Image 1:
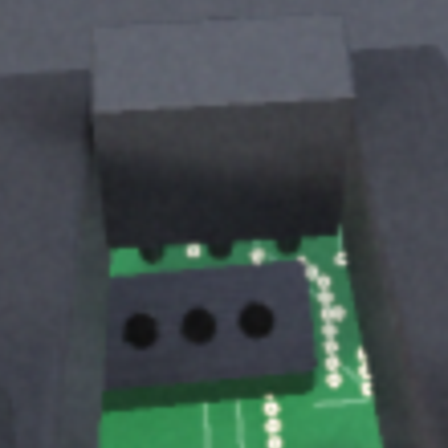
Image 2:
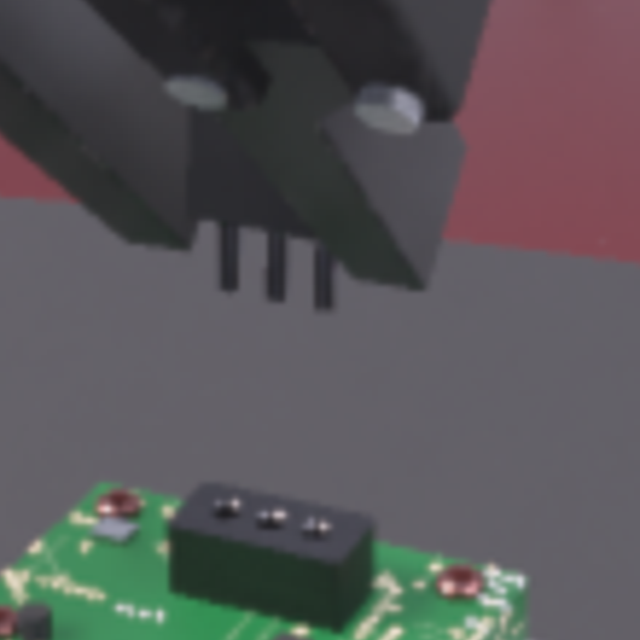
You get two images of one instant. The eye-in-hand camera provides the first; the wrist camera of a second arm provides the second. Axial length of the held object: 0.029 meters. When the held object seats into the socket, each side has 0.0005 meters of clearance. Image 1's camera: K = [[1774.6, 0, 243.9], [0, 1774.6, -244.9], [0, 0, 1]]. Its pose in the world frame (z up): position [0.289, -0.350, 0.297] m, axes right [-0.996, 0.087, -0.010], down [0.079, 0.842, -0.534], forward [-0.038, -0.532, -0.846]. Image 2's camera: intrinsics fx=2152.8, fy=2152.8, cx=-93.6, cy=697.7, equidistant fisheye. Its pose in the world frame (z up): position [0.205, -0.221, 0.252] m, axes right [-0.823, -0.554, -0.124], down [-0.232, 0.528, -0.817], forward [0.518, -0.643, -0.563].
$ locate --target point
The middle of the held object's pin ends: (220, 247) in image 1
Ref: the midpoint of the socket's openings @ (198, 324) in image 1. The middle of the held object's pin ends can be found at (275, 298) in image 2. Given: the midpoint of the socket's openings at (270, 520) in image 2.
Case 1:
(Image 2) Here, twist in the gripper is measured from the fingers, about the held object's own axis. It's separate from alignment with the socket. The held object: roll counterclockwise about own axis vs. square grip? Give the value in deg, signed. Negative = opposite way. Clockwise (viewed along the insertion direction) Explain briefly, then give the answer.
Across its tip, its midline runs from (220, 287) to (332, 310)
Square in the fingers, that would run from (220, 287) to (332, 310)
So it's rolled about 0°
Answer: 0
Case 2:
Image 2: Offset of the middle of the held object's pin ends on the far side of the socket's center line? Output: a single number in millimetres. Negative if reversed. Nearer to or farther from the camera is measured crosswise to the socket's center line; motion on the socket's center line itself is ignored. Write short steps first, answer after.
Image 2: tip at (275, 298), socket at (270, 520)
Image 1: tip at (220, 247), socket at (198, 324)
Let g be the gap along the axis, d the offset away from image 2's camera, and s the offset to the right in image 2
s ≈ 1.5 mm
In image 2 it looks 21.1 mm out along the axis: 0.86 g + 0.51 d = 21.1
In image 1 it looks 5.2 mm out along the axis: 0.25 g + 0.88 d + 0.39 s = 5.2
Solving: g = 25.8 mm, d = -2.1 mm
Answer: -2.1
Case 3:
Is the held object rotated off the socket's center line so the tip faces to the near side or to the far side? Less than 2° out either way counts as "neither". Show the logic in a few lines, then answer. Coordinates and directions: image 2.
If it were straight, the held object would be seen about 65° from end-on
It's seen about 70° from end-on
Its tail end leans 70 - 65 = 5° to the far side, so its tip points to the near side
Answer: near side
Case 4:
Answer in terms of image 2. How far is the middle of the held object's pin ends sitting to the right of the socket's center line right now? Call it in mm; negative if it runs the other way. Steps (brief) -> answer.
Tip at (275, 298), socket at (270, 520)
Gap along the axis ≈ 25.8 mm
Pushed straight in, it lands at (285, 530)
Its miss has a component of 15.0 px right
Scale that way ≈ 9.8 px/mm
Offset = 15.0 / 9.8 = 1.5 mm
Answer: +1.5
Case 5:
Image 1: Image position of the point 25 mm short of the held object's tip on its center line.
(220, 86)
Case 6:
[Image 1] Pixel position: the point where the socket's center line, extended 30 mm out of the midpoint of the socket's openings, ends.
(185, 216)
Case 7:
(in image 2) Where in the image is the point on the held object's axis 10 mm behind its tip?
(278, 198)
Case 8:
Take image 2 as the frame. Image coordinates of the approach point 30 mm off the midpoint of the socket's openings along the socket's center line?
(257, 250)
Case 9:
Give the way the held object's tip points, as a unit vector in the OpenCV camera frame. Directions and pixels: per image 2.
[0.04, 0.86, 0.50]
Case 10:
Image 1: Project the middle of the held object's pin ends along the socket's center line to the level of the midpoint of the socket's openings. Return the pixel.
(226, 335)
